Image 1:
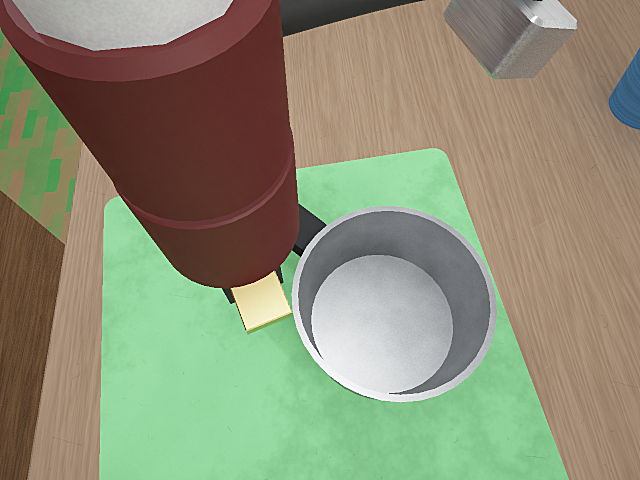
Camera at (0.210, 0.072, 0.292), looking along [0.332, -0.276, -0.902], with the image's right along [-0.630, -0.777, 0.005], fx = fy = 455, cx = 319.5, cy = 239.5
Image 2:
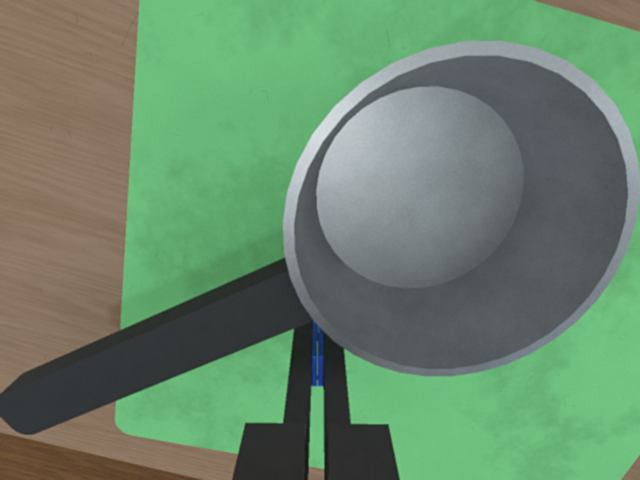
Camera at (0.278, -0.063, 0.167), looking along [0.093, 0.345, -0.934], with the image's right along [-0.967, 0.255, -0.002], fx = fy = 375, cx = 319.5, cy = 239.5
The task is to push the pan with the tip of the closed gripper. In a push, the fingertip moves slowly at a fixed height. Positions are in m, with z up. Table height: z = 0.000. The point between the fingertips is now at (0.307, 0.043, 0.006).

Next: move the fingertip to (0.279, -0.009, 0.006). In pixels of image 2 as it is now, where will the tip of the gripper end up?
(348, 220)

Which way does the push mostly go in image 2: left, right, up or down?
up

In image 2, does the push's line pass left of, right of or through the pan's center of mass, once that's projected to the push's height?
Left of it

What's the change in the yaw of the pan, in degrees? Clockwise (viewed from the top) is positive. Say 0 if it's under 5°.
14

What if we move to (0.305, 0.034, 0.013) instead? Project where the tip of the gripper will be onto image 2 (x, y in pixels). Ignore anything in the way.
(316, 320)
